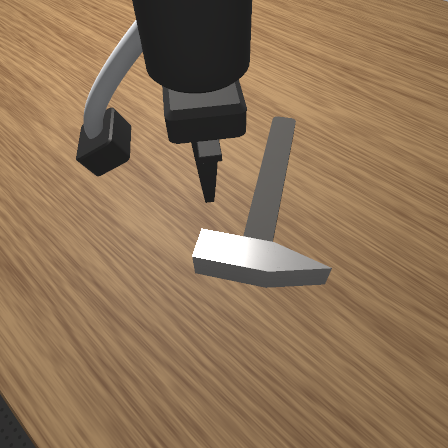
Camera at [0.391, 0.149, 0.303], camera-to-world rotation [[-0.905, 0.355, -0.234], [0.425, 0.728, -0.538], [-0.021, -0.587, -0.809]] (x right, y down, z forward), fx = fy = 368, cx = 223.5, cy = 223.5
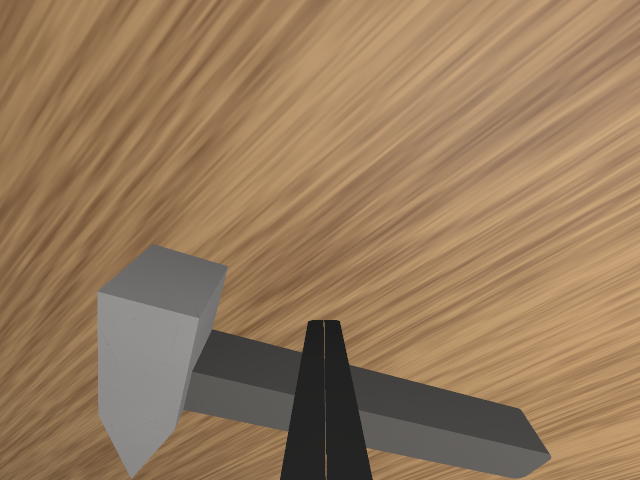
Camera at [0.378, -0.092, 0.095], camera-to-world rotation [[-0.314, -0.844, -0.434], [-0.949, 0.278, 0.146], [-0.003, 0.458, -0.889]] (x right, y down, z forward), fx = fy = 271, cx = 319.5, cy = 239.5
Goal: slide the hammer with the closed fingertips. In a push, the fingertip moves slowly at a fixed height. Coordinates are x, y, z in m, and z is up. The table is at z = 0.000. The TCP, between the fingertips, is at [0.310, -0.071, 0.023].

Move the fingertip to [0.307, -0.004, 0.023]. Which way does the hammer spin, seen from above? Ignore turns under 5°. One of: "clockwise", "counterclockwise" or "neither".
counterclockwise
